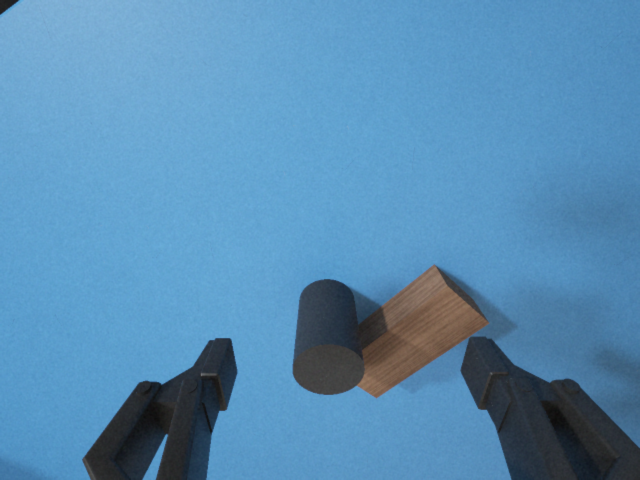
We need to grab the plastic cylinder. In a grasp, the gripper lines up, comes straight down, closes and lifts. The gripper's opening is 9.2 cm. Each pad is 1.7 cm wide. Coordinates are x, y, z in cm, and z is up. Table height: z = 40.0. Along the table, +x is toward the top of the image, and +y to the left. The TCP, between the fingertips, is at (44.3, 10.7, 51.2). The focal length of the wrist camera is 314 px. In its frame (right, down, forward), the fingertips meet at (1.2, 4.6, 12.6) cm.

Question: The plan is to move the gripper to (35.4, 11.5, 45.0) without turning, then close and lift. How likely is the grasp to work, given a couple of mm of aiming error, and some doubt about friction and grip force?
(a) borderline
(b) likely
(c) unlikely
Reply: c

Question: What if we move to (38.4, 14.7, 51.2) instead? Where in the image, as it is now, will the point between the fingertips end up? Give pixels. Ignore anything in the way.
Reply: (263, 441)
